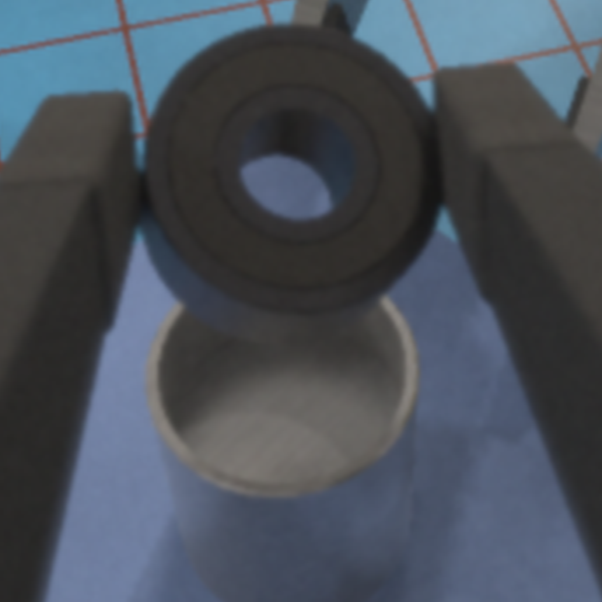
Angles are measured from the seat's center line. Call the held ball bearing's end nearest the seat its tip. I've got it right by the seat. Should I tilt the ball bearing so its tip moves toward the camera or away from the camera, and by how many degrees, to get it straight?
Tip toward the camera, 20°
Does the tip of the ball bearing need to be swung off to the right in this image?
Yes.
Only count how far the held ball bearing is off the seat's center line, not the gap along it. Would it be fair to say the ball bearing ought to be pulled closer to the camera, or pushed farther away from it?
pulled
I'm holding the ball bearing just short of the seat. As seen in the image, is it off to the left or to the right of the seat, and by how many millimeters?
To the right, 1 mm
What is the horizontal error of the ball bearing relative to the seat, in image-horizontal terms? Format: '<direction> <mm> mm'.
right 1 mm
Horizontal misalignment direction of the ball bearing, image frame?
right
